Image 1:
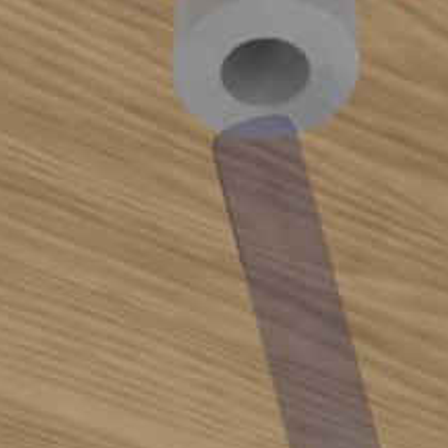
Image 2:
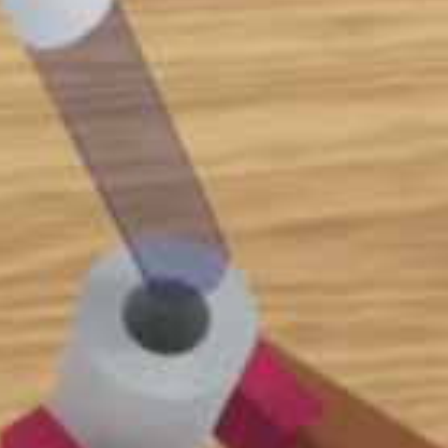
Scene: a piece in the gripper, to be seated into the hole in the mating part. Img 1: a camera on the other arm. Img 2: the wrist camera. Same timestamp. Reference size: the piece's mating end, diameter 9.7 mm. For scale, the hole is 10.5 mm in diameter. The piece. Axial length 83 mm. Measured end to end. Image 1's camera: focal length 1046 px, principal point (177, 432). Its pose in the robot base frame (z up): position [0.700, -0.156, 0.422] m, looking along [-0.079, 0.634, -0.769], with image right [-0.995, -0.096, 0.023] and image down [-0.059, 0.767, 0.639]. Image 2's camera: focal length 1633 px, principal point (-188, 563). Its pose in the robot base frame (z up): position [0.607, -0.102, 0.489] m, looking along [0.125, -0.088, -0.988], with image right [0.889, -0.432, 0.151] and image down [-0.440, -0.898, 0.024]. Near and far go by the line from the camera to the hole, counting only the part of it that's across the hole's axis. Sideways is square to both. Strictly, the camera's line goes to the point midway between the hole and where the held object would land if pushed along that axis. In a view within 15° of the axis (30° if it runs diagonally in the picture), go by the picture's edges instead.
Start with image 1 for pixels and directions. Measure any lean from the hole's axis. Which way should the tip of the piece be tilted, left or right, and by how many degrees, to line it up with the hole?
Right, 15 degrees

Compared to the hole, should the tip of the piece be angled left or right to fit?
Right.

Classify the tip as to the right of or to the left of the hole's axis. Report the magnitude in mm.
1.6 mm left

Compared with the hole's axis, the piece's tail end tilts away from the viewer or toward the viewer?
Away

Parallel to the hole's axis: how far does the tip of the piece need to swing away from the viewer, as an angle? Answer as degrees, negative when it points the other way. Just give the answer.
26
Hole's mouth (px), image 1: (265, 73)
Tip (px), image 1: (251, 131)
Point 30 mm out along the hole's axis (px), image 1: (265, 285)
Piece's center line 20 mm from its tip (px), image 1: (296, 301)
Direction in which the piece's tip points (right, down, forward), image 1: [-0.25, -0.97, 0.05]
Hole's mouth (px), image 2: (166, 316)
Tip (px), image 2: (189, 270)
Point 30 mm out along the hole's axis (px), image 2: (222, 173)
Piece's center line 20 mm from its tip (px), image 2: (133, 154)
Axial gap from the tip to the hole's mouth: 8.5 mm
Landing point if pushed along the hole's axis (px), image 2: (174, 306)
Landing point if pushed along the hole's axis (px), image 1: (251, 76)
